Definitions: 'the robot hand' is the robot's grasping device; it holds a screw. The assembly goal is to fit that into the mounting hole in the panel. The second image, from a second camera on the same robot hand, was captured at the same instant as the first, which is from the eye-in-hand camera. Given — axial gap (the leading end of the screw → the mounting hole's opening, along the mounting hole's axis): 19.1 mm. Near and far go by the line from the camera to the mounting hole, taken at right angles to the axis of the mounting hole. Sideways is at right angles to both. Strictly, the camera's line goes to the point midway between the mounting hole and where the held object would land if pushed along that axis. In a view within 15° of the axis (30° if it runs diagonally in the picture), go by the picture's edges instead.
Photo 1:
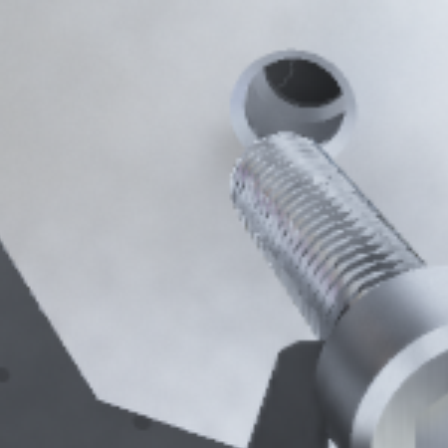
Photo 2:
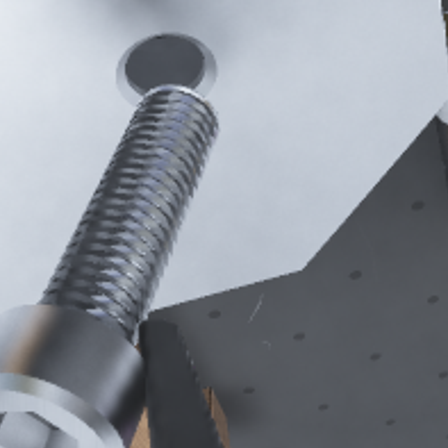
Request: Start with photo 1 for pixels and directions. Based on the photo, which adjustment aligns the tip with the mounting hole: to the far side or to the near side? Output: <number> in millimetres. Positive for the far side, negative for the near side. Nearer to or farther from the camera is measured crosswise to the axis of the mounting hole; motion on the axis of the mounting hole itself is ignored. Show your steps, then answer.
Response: Photo 1: tip at (280, 181), mounting hole at (292, 110)
Photo 2: tip at (179, 117), mounting hole at (166, 74)
Let g be the gap along the axis, d the offset away from photo 1's camera, and s the offset to the right in photo 1
s ≈ 1.5 mm
In photo 1 it looks 10.4 mm out along the axis: 0.35 g + 0.94 d - 0.01 s = 10.4
In photo 2 it looks 8.2 mm out along the axis: 0.6 g - 0.67 d - 0.43 s = 8.2
Solving: g = 19.2 mm, d = 3.9 mm
Final answer: -3.9
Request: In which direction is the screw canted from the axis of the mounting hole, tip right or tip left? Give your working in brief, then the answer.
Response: Tip at (280, 181)
50 mm back along its center line: (395, 333)
If it were straight, that would be at (228, 353)
The difference has a component of 154.3 px right
At about 8.84 px/mm, that's 154.3 / 8.84 = 17.5 mm
Its tail end leans asin(17.5 / 50) = 20° that way, so its tip points left
Final answer: left
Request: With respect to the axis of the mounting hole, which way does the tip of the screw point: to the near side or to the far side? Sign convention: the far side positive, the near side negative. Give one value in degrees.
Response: 8
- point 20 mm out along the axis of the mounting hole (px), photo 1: (277, 156)
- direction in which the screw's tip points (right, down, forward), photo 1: [-0.39, -0.46, 0.80]
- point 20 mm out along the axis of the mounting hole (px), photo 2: (178, 138)
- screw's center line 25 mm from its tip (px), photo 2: (139, 207)
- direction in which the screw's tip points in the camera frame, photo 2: [0.34, -0.74, 0.58]
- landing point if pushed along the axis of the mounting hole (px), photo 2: (168, 57)
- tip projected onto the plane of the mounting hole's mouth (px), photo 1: (294, 136)
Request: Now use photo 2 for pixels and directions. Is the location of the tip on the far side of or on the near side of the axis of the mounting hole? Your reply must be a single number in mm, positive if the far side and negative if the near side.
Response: -4.2
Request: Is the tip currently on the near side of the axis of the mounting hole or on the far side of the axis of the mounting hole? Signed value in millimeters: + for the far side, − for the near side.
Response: -4.2
